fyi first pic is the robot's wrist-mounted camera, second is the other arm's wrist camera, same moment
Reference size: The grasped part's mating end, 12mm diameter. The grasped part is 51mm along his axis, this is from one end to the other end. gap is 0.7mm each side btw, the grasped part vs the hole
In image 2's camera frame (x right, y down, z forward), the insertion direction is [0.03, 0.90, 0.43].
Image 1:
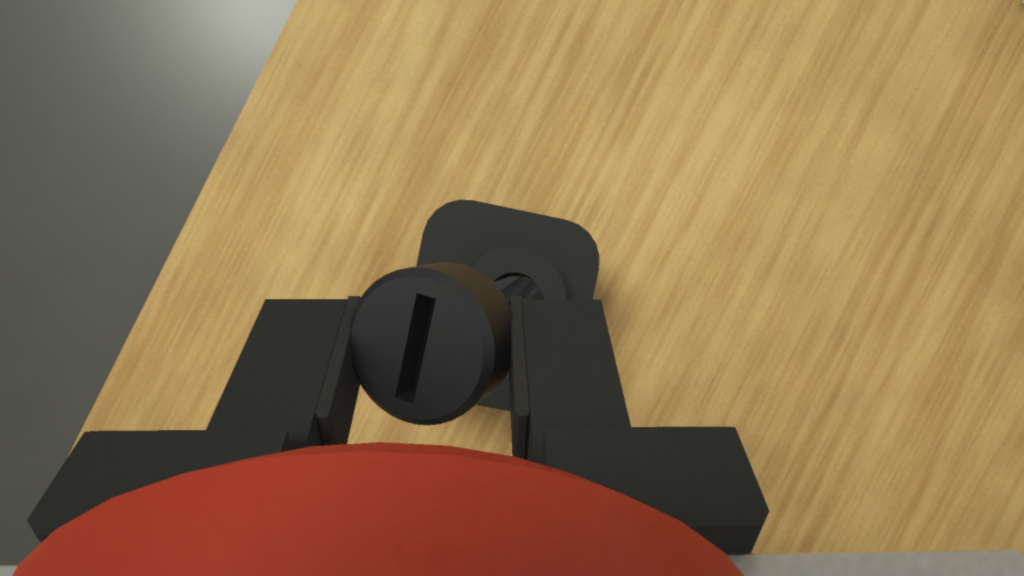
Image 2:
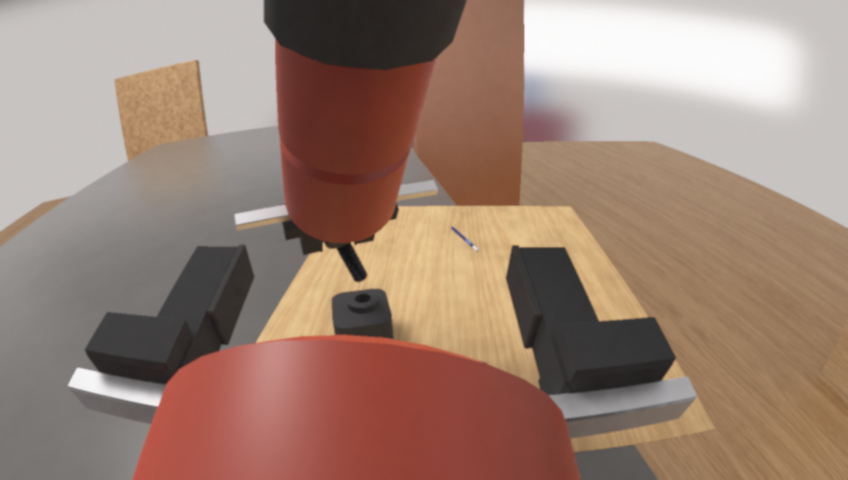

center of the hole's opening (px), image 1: (513, 299)
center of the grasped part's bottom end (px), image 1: (519, 302)
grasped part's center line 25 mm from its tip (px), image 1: (479, 320)
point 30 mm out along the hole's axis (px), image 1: (519, 306)
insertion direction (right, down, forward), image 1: [-0.04, -0.03, 1.00]
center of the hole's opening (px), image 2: (362, 298)
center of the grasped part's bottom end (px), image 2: (360, 277)
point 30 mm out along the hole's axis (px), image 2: (358, 264)
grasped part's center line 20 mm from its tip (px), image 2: (350, 258)
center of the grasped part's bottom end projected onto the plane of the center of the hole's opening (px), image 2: (363, 297)
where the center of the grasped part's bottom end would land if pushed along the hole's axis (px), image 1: (516, 298)
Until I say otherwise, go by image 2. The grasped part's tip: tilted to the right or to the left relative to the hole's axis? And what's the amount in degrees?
18° right
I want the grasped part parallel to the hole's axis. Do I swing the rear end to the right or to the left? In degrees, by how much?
18° right
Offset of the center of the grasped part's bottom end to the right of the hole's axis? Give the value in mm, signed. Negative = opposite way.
+0.5
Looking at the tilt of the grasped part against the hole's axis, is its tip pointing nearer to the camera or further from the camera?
further
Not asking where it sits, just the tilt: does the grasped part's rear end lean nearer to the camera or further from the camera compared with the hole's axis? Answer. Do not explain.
nearer
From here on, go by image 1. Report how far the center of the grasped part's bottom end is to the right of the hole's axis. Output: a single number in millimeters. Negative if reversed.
+0.5
